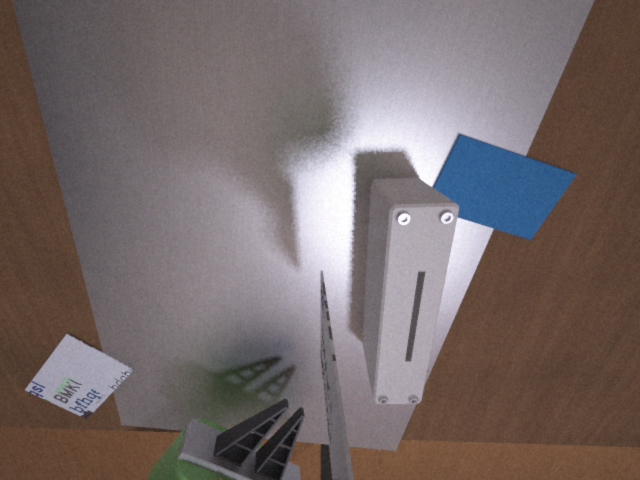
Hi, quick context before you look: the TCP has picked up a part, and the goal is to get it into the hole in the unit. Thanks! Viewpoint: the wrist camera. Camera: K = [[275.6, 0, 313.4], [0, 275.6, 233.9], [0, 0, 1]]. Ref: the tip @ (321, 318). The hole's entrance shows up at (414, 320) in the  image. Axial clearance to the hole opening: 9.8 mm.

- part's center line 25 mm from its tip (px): (327, 370)
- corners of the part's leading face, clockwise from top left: (320, 272), (322, 272), (322, 355), (320, 355)
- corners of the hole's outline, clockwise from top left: (418, 271), (425, 271), (411, 361), (404, 361)
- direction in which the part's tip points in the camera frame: [-0.06, -0.50, 0.87]
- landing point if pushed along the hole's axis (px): (321, 304)
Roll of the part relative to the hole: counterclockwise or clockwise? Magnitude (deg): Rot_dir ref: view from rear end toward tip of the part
0.9° clockwise
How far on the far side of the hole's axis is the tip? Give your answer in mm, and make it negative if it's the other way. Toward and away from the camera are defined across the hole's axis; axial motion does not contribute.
-21
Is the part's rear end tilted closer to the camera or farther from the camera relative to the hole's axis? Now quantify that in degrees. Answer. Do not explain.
6.3° farther
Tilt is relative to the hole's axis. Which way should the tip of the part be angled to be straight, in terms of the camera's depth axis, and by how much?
Away from the camera, 6.3°
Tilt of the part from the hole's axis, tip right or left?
left
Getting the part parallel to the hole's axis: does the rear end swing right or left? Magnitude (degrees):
2.9° left
